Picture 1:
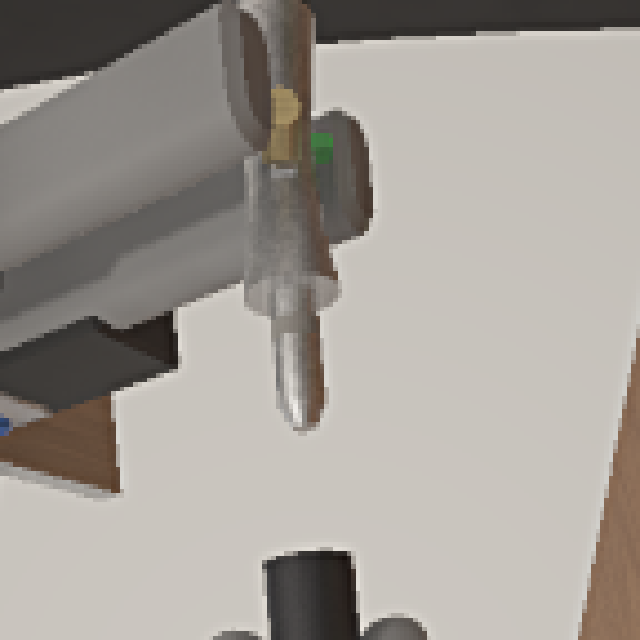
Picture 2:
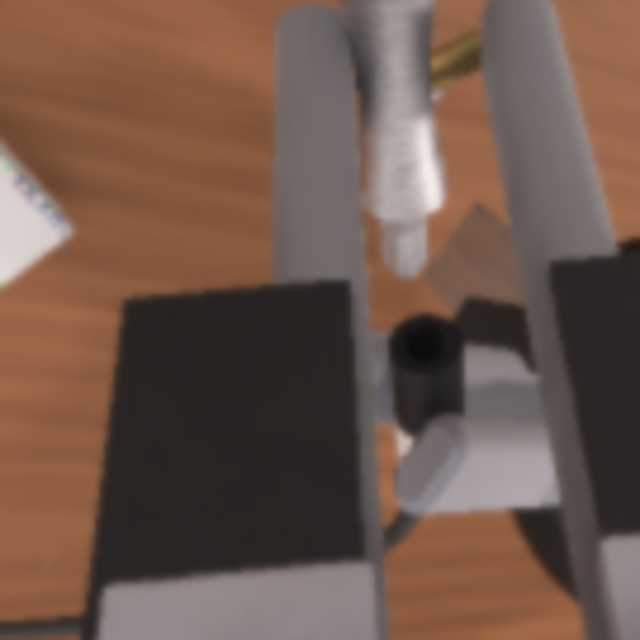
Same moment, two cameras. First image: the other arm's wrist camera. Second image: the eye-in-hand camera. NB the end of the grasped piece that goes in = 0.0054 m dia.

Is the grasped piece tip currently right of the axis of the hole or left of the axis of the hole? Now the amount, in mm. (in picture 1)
1 mm right
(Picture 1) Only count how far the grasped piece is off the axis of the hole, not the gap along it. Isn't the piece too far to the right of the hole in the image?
Yes
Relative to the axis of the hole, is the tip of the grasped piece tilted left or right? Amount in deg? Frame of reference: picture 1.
0 deg
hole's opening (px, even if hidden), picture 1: [308, 560]
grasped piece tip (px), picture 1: [304, 428]
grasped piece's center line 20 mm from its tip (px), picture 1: [288, 249]
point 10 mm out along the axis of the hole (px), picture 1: [299, 469]
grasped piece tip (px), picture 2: [406, 270]
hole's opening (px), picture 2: [425, 343]
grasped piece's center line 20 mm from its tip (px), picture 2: [398, 152]
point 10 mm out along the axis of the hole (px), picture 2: [423, 295]
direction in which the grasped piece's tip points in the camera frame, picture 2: [0.03, 0.72, 0.70]
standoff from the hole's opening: 15 mm
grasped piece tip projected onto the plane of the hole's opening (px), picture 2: [411, 344]
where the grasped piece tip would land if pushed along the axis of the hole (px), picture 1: [317, 562]
